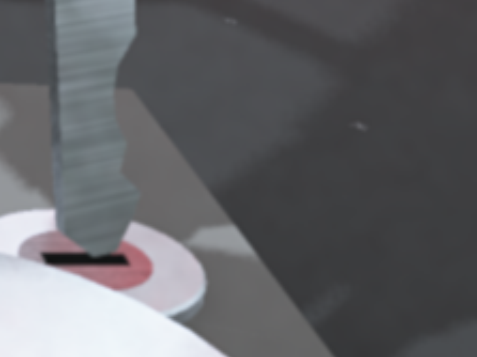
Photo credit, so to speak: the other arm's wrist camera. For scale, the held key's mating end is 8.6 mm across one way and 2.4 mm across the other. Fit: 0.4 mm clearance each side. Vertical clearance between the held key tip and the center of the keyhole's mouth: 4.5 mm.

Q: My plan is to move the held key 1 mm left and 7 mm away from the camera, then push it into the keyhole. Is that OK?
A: No. Swing the held key's tail end 9° right, pivoting on its tip. Twist it 11° clockwise, as seen from its tail end. Then make that move, and guide it straight in.
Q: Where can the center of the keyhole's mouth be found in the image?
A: (85, 259)
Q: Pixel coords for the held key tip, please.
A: (100, 249)
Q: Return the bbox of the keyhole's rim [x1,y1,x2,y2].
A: [39, 252, 131, 267]
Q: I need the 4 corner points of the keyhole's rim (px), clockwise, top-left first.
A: (39, 252), (123, 253), (131, 267), (45, 265)
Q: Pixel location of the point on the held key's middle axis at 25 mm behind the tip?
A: (92, 13)
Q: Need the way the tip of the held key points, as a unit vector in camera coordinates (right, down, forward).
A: [0.03, 0.95, 0.30]
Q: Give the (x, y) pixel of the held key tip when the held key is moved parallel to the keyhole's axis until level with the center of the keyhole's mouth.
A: (94, 289)
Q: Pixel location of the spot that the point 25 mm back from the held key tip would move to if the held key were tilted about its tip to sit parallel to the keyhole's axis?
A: (134, 13)
